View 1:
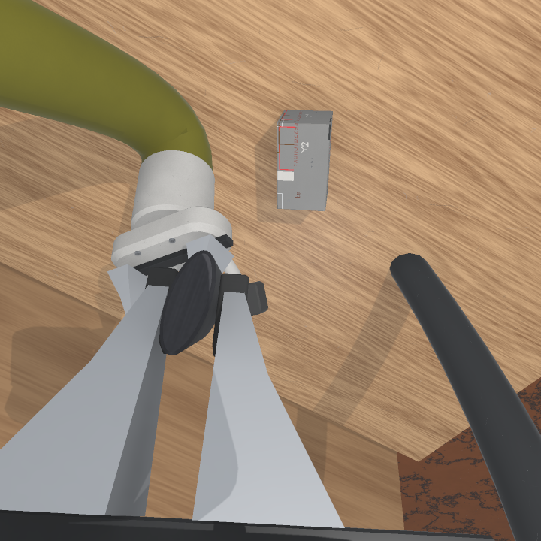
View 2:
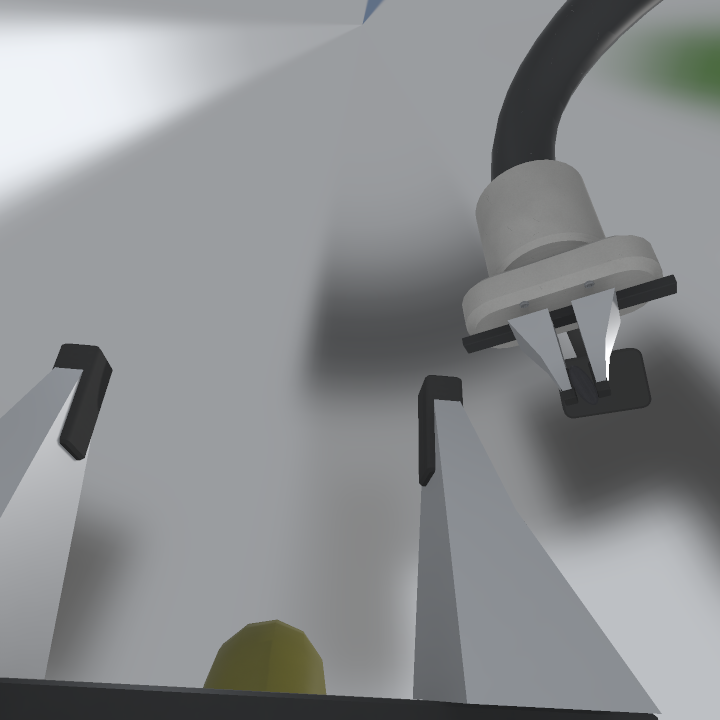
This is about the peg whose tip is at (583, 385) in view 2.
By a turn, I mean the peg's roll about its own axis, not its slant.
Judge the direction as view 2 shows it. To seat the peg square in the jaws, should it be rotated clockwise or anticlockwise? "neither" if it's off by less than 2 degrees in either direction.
clockwise
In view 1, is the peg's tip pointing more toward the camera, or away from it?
away
